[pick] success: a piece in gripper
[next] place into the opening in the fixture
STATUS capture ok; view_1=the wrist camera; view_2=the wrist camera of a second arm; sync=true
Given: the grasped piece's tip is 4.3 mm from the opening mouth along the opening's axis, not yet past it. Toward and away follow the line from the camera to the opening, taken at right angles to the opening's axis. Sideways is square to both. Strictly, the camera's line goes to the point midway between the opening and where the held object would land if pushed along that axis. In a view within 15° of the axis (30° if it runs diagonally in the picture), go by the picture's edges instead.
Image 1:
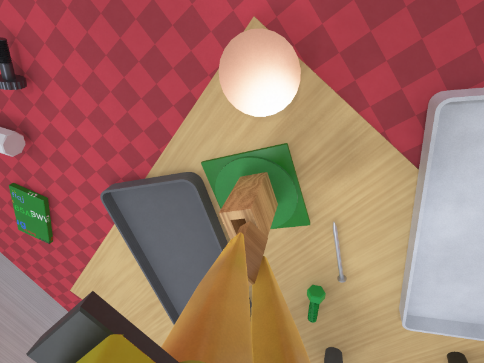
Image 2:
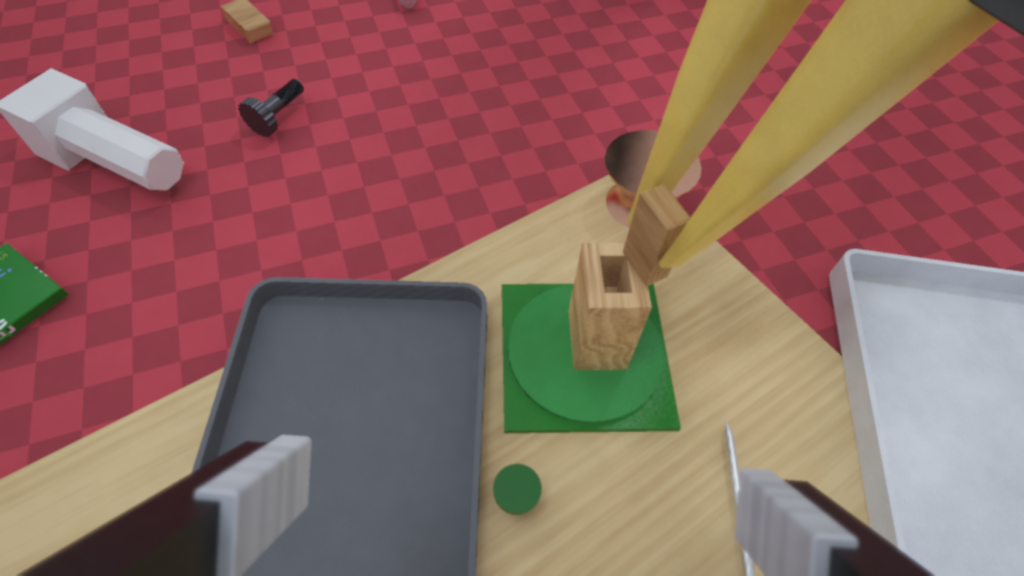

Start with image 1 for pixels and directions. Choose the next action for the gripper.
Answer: Swing the piece's back end 4° to the near side, pivoting on its tip. Twist it 24° clockwise, as seen from its back end. Move the piece 8 mm left and 7 mm to the far side. Then push it straight in.
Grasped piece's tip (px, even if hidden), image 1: [254, 231]
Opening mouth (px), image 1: [241, 229]
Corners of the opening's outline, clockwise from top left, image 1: [230, 220], [244, 218], [253, 239], [239, 240]
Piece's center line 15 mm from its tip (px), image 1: [248, 247]
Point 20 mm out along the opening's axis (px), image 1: [233, 249]
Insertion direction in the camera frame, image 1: [0.28, -0.49, 0.83]
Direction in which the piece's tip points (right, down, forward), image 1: [0.27, -0.55, 0.79]
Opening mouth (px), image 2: [615, 273]
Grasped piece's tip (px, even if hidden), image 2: [644, 265]
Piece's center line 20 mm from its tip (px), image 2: [654, 237]
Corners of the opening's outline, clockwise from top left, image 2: [599, 255], [626, 255], [632, 292], [604, 292]
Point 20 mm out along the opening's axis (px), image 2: [624, 242]
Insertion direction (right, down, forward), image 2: [-0.03, 0.56, 0.82]
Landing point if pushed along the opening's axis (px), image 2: [642, 272]
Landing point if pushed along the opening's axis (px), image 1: [255, 227]
